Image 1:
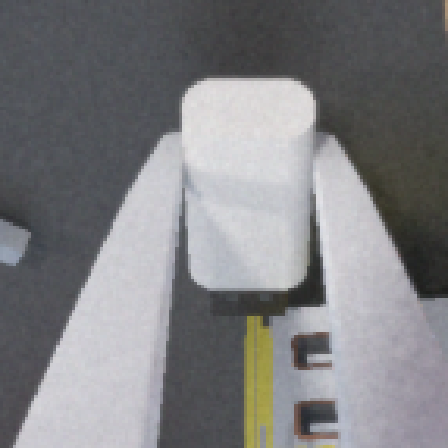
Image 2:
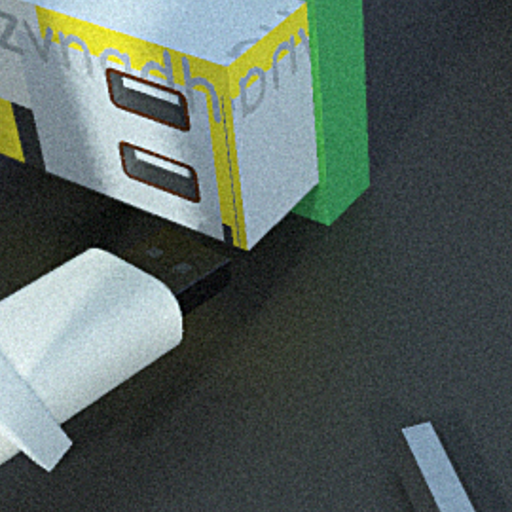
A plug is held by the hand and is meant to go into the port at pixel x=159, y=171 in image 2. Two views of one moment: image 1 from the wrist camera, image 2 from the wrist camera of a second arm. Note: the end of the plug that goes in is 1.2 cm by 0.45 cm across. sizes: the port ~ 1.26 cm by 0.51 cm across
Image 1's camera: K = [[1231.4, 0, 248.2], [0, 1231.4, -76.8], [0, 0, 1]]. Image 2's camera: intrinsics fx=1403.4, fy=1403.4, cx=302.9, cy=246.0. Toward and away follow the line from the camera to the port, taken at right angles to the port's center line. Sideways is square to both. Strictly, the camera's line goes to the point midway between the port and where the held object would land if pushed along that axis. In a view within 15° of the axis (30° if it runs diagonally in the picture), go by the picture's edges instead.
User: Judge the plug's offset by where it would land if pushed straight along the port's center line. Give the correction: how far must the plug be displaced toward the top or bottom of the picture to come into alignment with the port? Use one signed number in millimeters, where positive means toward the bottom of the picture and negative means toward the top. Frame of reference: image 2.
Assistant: -12.2 mm
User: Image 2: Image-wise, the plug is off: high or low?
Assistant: Low
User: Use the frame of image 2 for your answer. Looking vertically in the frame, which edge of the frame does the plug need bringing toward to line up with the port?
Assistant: The top edge
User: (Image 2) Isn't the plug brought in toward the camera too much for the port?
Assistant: Yes
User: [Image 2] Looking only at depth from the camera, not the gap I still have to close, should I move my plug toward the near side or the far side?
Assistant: Toward the far side.
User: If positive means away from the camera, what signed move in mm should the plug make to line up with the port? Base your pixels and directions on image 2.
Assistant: +6.2 mm
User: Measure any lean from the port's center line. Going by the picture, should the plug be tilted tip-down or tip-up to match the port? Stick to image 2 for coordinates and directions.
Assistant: tip-up
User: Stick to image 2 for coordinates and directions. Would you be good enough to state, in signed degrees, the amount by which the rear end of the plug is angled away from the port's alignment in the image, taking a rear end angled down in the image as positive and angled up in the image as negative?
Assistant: -9°
